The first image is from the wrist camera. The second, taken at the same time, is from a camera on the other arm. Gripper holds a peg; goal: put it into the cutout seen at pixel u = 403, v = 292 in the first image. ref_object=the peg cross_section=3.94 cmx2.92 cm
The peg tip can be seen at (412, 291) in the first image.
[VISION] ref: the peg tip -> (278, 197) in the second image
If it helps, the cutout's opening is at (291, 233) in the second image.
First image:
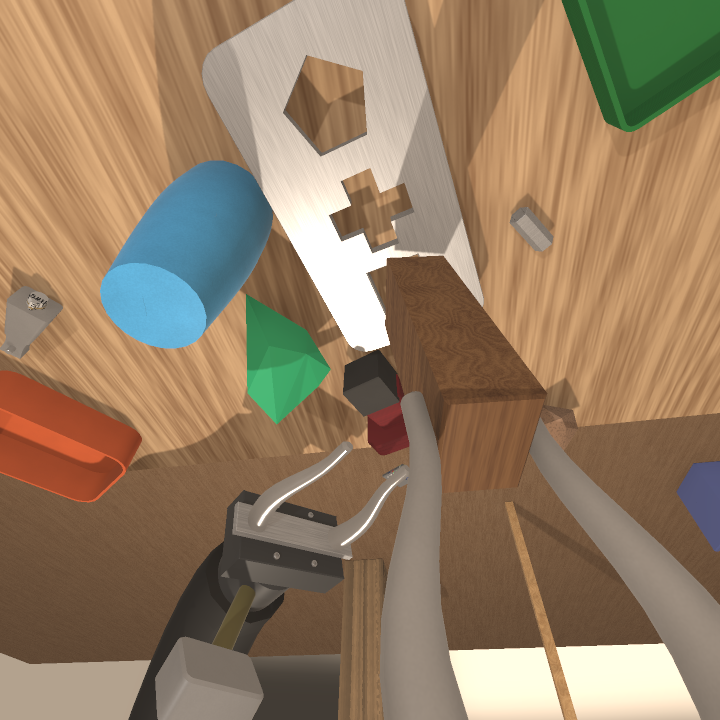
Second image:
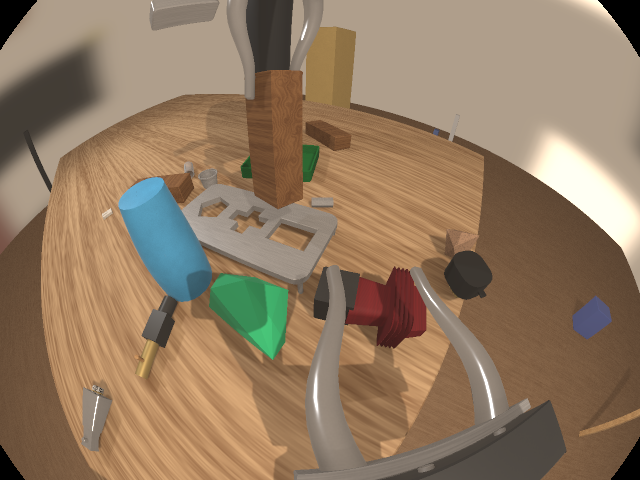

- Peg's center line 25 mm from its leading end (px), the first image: (422, 312)
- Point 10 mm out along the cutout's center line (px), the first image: (404, 301)
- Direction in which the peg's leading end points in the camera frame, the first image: [-0.08, -0.55, 0.83]
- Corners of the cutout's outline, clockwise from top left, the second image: (281, 217), (317, 229), (303, 250), (265, 237)
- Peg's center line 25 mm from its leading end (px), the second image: (276, 173)
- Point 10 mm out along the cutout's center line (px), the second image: (291, 225)
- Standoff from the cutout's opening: 32.1 mm
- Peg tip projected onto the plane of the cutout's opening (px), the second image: (280, 222)
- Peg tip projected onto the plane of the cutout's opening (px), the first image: (408, 263)

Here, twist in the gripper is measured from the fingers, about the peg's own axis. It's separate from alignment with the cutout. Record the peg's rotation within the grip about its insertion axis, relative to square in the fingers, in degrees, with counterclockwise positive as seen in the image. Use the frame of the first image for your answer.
+8°

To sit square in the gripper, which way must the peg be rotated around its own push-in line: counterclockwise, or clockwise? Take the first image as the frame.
It must be rotated clockwise, by 8 degrees.

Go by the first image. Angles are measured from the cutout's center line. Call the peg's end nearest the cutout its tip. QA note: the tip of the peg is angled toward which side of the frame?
Left

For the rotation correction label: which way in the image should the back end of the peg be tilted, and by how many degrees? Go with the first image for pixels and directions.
Left, 7°

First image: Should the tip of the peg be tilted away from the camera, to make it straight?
No

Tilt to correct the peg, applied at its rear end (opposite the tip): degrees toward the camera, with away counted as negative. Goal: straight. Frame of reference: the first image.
-6°

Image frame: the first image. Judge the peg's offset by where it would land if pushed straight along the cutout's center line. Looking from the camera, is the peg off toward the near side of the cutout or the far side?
Near side

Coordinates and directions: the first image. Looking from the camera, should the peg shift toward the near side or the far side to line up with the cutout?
Far side

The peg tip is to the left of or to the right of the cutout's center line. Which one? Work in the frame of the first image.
Right

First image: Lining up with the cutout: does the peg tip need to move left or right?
Left

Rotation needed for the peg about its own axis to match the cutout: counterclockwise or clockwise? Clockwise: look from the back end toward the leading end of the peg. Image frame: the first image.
Counterclockwise

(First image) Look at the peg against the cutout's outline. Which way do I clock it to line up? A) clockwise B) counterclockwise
B
